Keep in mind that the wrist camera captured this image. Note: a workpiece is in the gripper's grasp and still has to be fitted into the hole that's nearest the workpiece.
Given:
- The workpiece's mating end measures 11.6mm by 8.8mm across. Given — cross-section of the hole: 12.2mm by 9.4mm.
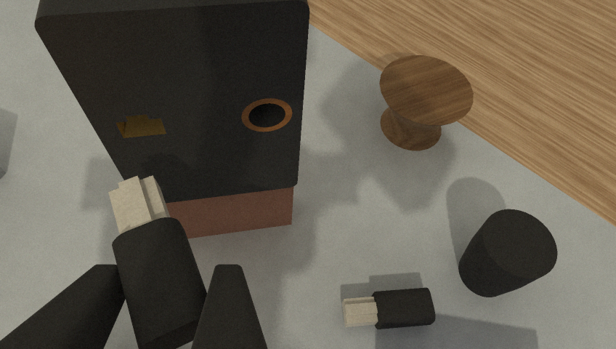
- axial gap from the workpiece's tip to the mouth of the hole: 1.95 cm
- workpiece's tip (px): (134, 189)
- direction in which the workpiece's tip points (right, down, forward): [-0.43, -0.77, 0.46]
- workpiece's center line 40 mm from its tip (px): (178, 331)
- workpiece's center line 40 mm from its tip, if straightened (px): (129, 346)
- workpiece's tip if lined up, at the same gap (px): (140, 186)

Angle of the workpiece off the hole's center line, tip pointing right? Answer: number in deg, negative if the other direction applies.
-14.7
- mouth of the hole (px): (141, 128)

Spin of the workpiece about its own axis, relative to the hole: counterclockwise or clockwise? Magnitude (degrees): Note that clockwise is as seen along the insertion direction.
counterclockwise, 3.3 degrees
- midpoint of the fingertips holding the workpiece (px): (171, 278)
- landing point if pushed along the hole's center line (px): (137, 131)

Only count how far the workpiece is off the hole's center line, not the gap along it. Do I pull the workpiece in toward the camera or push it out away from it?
Pull it in toward the camera, 1.5 mm.

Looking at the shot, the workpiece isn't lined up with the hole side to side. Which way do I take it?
Right

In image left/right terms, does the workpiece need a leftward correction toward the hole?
No
